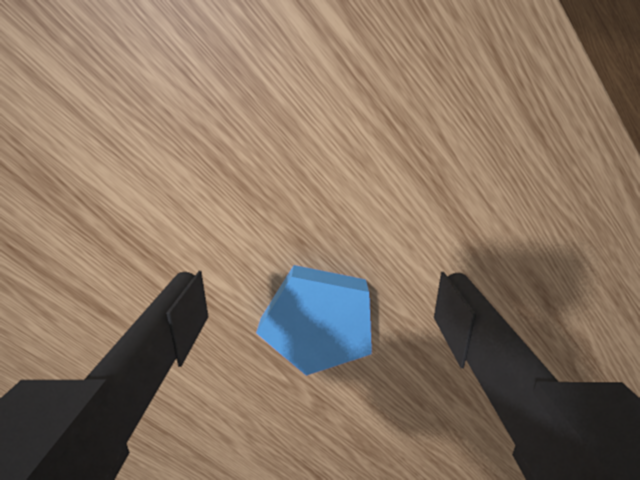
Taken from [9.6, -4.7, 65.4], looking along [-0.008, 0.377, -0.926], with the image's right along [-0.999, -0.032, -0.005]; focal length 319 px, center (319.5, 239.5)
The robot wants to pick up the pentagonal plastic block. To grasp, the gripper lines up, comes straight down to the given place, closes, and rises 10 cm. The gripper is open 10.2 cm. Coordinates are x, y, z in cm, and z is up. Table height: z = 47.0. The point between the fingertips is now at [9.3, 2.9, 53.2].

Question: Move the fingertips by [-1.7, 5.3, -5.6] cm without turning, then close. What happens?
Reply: A finger hits the pentagonal plastic block on the way in.

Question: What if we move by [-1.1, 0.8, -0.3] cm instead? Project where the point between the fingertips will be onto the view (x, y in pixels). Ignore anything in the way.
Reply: [344, 307]

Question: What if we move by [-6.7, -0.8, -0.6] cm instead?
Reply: [470, 276]

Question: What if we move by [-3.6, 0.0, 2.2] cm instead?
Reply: [415, 328]

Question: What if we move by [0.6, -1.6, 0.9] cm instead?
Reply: [306, 272]

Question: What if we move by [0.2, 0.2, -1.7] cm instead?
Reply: [317, 278]

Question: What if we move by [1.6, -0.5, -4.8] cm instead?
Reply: [293, 241]

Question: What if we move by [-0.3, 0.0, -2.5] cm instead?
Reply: [326, 268]

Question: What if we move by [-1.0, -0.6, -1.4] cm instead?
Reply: [341, 269]
